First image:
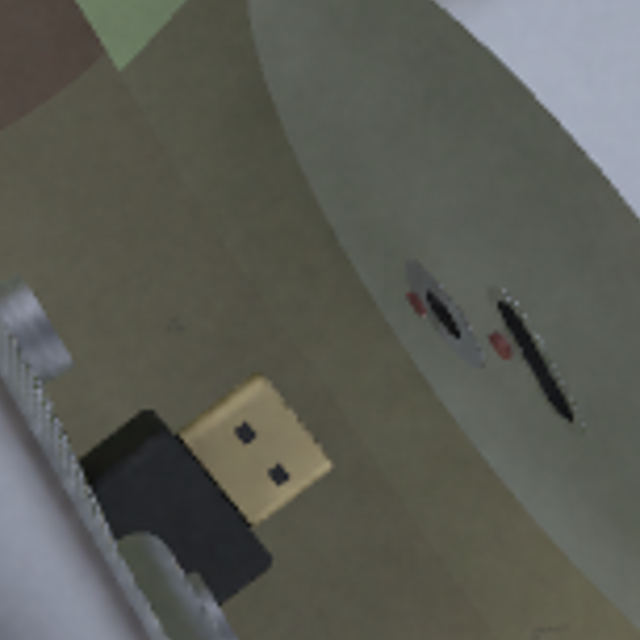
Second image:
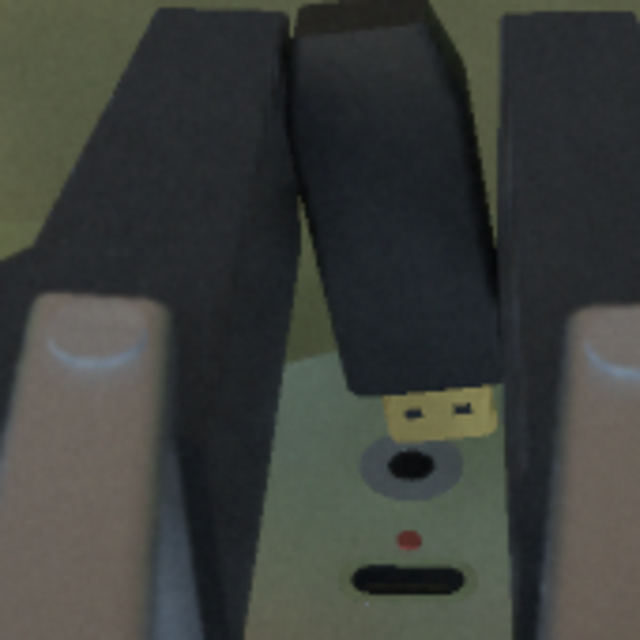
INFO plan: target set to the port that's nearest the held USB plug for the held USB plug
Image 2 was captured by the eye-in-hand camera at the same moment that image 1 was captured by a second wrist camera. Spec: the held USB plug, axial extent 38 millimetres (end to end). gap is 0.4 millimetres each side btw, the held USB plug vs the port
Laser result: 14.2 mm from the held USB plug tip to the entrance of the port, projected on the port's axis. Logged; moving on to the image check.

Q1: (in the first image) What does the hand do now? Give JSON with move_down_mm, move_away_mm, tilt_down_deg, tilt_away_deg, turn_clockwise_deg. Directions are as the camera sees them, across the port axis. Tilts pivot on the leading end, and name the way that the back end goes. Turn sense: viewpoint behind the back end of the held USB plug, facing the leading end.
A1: {"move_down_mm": 4.1, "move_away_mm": -2.1, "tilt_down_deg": -8, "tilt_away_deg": -3, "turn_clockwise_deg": 0}
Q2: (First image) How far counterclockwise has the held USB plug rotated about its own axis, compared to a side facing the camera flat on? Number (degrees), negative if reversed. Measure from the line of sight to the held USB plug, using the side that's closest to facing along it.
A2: -24
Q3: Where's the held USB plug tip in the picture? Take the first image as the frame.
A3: (296, 418)
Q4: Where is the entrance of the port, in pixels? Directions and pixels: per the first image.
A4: (535, 360)
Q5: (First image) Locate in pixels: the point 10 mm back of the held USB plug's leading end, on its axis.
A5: (176, 509)
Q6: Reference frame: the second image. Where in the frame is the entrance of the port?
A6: (408, 580)
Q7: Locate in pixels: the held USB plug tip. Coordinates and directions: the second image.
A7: (444, 430)
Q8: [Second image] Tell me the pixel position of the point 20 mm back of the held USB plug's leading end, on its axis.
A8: (403, 231)
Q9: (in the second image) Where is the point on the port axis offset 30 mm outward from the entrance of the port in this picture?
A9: (401, 303)
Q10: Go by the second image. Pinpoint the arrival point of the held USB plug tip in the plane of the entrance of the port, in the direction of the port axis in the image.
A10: (444, 549)
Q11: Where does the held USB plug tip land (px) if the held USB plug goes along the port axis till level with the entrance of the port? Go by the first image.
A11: (489, 310)
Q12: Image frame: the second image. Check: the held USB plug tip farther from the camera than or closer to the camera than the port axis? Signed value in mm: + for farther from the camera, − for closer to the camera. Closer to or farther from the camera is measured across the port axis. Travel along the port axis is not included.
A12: +3.5
